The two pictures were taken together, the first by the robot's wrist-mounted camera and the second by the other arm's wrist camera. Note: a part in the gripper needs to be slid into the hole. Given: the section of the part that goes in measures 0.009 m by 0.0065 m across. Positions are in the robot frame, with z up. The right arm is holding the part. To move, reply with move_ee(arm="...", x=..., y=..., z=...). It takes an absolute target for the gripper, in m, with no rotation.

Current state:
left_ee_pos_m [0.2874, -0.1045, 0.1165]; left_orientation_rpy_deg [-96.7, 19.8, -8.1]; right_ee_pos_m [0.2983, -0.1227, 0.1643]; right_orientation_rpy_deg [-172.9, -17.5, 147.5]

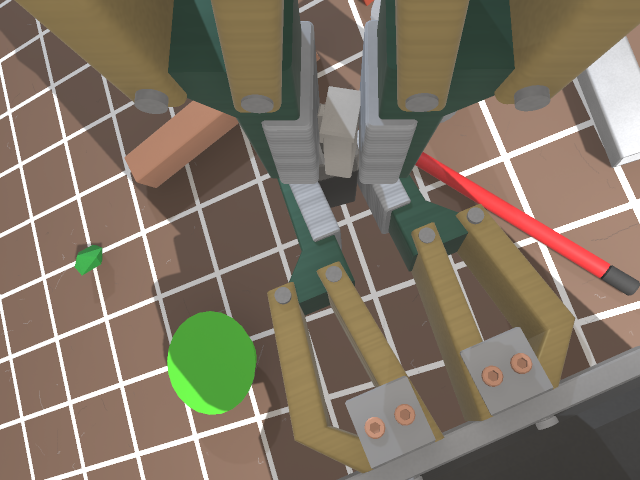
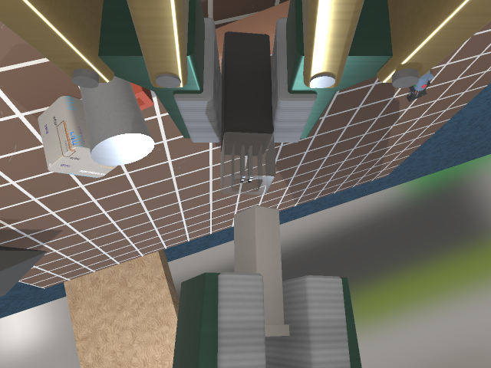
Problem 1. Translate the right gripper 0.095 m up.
move_ee(arm="right", x=0.2983, y=-0.1227, z=0.2593)
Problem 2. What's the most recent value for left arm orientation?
[-96.7, 19.8, -8.1]
